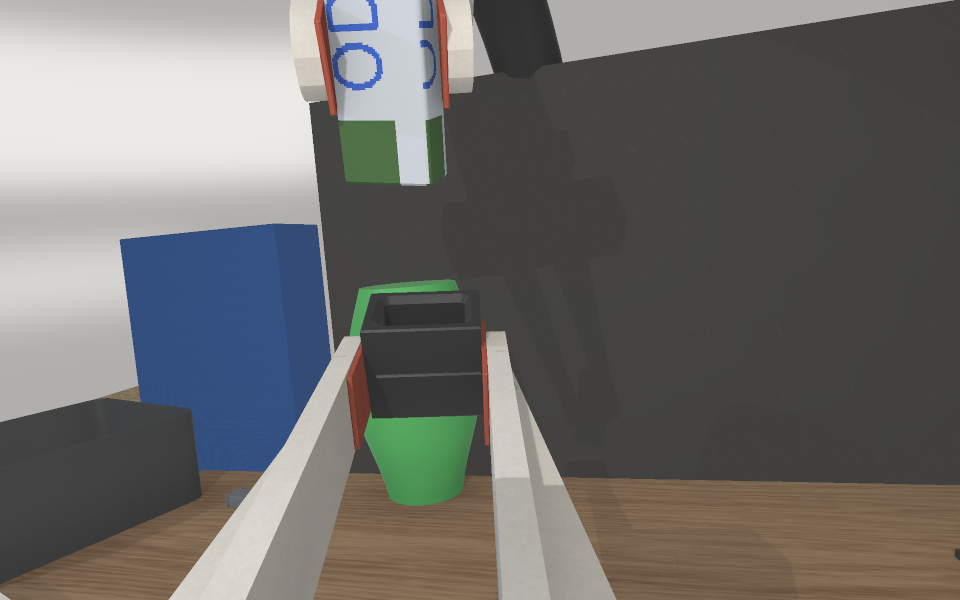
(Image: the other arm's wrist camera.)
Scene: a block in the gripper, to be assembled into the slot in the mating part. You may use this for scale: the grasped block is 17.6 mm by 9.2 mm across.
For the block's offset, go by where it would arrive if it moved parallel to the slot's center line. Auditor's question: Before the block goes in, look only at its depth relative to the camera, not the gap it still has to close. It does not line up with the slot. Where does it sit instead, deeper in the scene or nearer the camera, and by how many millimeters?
Nearer the camera, 2.8 mm

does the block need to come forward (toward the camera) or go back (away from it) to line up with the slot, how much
back, 2.8 mm

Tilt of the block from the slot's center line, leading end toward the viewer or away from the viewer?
toward

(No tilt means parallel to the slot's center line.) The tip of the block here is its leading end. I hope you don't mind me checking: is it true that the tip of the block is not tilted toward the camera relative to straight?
No

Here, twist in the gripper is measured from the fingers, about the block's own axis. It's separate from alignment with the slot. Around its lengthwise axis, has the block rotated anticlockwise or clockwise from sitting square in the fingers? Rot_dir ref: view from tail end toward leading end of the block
clockwise

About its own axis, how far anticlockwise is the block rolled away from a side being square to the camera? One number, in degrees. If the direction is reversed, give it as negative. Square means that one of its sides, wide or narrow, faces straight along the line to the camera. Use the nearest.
-25

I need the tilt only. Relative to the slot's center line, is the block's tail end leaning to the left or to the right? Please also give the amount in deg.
0°

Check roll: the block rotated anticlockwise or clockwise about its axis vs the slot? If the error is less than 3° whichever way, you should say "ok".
clockwise

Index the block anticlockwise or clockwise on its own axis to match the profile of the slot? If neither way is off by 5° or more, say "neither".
anticlockwise

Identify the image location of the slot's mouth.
[422, 309]

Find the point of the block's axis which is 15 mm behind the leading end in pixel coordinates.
[389, 97]

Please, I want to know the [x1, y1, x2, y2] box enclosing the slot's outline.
[377, 296, 464, 322]

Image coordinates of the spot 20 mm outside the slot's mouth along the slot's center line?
[415, 223]

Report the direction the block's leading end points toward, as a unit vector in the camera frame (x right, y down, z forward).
[0.04, 0.92, 0.40]

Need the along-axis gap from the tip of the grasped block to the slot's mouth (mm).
30.4

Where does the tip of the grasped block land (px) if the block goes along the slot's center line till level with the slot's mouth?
[410, 316]

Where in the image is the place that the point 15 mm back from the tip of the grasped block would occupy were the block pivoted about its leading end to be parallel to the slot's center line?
[389, 98]
